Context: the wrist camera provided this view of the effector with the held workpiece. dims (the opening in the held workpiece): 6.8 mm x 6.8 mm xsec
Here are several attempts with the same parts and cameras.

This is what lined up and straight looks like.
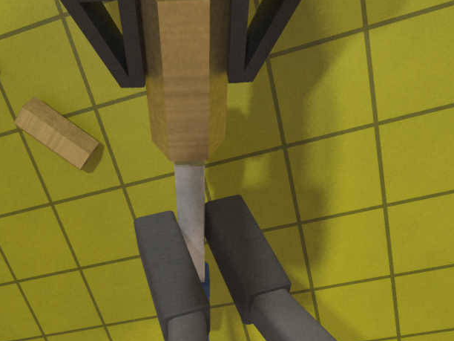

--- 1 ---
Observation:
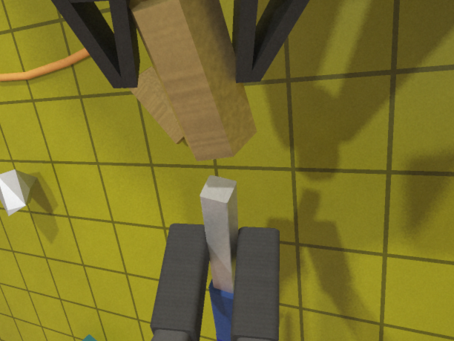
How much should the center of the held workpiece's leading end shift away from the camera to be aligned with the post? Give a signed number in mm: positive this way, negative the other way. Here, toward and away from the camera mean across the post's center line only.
-4
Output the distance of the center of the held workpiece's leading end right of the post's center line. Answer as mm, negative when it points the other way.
1
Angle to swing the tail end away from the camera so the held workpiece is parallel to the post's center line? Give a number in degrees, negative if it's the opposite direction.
-8
